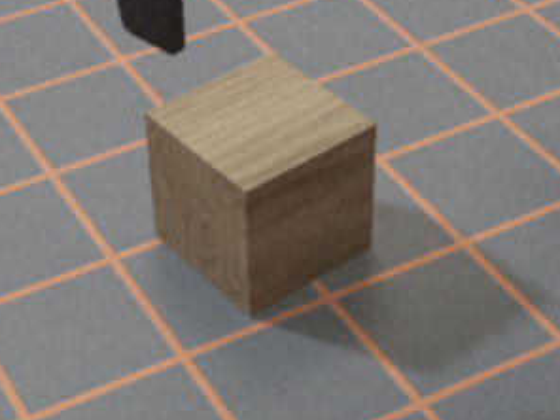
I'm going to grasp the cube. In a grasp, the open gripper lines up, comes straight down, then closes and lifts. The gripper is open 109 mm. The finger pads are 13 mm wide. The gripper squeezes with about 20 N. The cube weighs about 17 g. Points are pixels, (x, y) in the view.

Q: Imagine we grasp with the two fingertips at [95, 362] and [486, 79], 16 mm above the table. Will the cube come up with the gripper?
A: Yes
